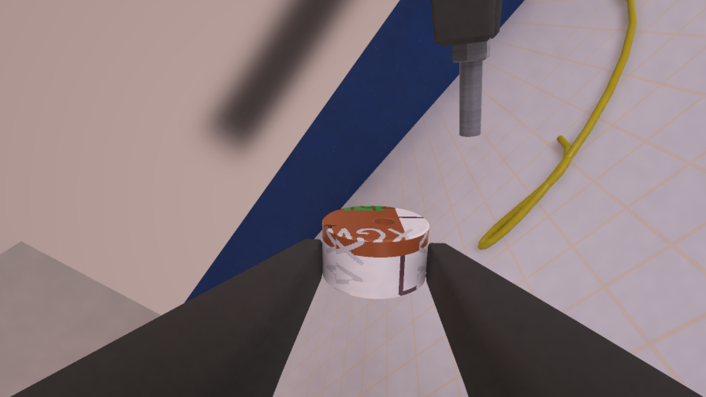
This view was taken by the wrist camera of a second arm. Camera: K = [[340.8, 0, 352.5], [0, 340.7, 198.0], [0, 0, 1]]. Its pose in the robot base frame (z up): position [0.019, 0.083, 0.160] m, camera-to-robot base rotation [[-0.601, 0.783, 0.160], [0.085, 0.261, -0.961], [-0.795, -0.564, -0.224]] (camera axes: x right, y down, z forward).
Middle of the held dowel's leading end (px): (469, 134)
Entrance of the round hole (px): (384, 220)
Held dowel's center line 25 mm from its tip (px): (471, 54)
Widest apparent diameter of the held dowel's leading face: 22 px
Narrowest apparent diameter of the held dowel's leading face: 5 px
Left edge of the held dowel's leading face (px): (459, 134)
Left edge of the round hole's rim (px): (373, 220)
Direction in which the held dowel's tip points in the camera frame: [0.13, 0.90, 0.41]
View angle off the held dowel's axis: 75 degrees
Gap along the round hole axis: 30.7 mm
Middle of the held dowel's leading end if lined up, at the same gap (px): (387, 133)
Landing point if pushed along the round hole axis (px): (461, 220)
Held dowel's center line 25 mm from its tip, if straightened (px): (478, 54)
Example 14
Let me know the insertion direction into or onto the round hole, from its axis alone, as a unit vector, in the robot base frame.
[0.81, 0.00, -0.59]
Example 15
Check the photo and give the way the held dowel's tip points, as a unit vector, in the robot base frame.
[0.70, -0.15, -0.70]
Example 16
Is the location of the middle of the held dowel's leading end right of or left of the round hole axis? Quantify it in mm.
Right, 26.8 mm
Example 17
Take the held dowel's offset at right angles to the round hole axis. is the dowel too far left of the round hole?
no
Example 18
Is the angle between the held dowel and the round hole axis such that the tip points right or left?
Right
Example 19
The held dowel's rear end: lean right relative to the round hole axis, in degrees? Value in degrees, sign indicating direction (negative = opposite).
-6
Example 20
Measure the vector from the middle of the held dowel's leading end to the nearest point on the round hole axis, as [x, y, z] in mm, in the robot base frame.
[16.6, -0.3, 22.6]
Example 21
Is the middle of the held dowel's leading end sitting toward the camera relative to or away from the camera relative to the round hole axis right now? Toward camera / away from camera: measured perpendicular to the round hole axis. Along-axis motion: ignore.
Away
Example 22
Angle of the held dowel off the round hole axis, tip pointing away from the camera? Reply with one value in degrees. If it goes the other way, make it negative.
11
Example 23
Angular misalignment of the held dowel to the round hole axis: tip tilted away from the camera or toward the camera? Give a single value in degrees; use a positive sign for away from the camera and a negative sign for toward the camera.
11
